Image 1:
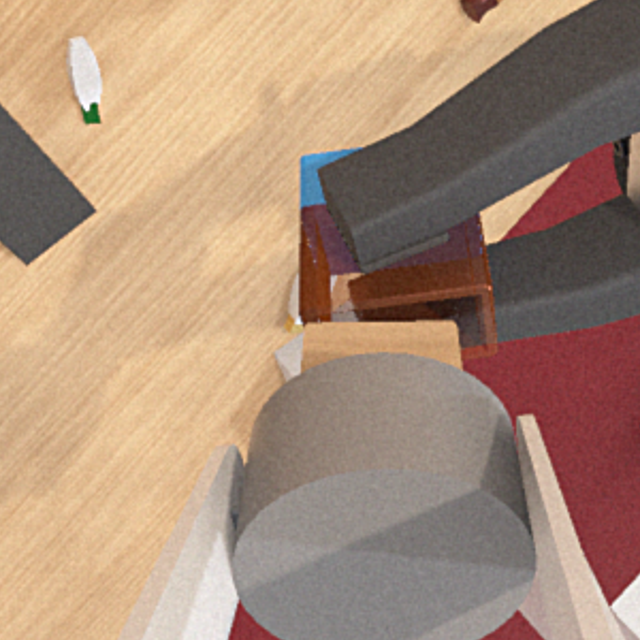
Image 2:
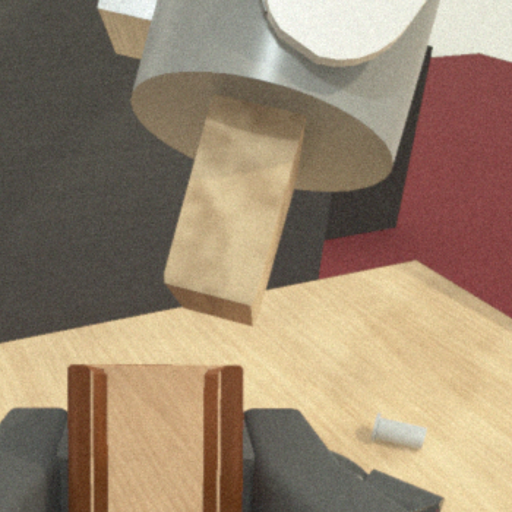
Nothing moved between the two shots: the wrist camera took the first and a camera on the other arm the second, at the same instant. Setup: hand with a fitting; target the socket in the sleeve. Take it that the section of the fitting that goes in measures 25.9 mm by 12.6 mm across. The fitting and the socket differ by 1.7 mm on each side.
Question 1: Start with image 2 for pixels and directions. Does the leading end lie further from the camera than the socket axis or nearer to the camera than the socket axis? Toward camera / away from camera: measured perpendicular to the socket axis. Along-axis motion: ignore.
Further
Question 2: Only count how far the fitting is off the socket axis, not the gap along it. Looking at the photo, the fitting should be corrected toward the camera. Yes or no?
Yes
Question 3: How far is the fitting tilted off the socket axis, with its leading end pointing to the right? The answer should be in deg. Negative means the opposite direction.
-15
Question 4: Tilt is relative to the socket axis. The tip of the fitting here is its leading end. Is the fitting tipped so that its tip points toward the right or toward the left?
Its tip points toward the left.
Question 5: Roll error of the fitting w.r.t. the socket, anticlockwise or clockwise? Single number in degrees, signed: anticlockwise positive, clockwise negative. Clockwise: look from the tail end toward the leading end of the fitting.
-8
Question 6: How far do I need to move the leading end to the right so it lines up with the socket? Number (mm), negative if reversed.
-8.5
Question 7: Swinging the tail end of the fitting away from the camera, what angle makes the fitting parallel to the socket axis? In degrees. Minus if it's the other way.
-1
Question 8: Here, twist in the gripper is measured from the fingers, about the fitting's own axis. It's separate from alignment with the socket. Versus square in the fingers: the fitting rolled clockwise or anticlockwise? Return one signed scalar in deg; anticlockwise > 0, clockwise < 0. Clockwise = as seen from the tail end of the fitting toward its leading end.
-6
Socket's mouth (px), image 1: (402, 334)
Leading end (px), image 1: (380, 349)
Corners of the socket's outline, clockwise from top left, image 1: (317, 319), (476, 298), (482, 349), (332, 368)
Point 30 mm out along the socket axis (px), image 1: (413, 477)
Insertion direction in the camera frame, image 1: [-0.07, -0.76, 0.65]
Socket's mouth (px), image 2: (155, 367)
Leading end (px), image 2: (213, 307)
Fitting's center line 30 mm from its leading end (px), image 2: (268, 108)
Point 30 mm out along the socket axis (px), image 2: (156, 156)
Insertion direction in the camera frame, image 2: [0.00, 1.00, 0.07]
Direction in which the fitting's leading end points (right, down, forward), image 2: [-0.27, 0.96, 0.06]
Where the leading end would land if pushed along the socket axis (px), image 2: (212, 368)
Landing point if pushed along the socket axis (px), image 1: (378, 308)
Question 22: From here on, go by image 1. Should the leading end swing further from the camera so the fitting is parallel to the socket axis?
No
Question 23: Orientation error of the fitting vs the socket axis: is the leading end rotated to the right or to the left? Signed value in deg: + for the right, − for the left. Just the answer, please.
1
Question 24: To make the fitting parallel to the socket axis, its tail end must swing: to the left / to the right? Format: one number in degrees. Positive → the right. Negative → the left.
1
